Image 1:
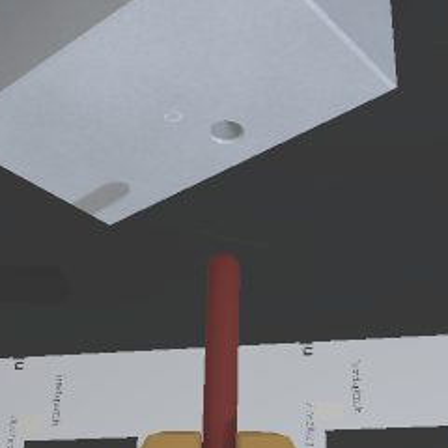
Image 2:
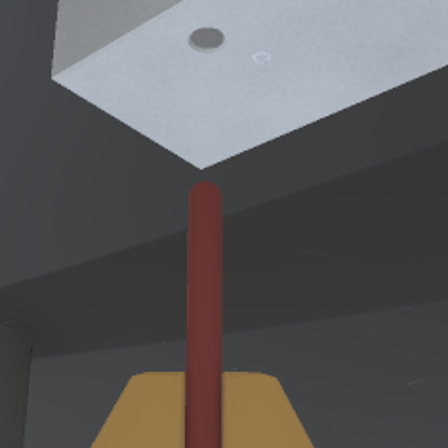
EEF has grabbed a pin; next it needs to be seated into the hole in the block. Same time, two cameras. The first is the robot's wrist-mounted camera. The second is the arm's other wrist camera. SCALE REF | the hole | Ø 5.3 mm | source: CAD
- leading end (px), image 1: (224, 254)
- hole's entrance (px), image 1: (226, 132)
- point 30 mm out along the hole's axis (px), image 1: (223, 291)
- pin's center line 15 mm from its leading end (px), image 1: (221, 343)
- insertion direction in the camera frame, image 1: [0.01, -0.93, 0.38]
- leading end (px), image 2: (205, 183)
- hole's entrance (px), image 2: (207, 40)
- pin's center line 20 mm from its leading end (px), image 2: (204, 307)
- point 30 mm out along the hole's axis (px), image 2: (204, 208)
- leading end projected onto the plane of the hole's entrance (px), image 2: (208, 48)
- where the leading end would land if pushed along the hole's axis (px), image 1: (226, 124)

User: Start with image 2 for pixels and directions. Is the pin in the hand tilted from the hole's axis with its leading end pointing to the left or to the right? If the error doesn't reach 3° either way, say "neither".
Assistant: neither

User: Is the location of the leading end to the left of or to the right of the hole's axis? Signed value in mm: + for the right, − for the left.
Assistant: 0.1

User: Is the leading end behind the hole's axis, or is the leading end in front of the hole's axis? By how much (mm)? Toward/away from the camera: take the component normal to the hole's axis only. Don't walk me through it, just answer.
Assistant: behind, 2.1 mm

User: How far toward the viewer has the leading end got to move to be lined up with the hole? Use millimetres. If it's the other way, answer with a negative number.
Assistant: 2.1
